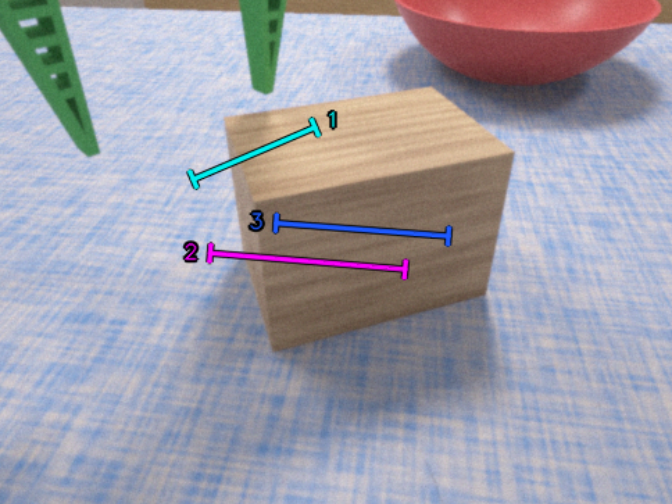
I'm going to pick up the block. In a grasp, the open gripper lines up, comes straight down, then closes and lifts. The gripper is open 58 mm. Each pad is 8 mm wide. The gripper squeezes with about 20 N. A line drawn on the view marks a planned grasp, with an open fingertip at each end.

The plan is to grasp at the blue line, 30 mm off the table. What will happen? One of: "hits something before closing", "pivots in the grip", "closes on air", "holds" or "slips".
hits something before closing
